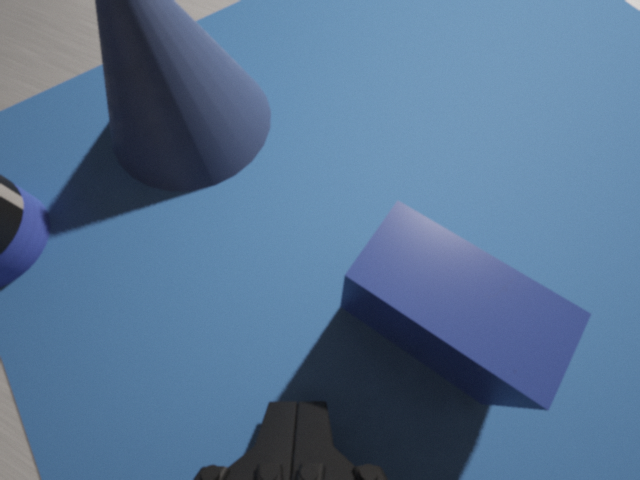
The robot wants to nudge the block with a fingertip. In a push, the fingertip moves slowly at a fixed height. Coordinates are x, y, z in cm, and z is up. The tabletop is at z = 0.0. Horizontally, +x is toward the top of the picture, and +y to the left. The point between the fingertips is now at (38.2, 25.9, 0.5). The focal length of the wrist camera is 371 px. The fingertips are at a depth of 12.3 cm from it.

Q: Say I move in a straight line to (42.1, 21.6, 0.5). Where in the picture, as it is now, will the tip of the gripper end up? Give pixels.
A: (414, 295)

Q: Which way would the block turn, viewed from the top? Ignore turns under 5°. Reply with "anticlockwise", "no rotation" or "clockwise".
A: clockwise
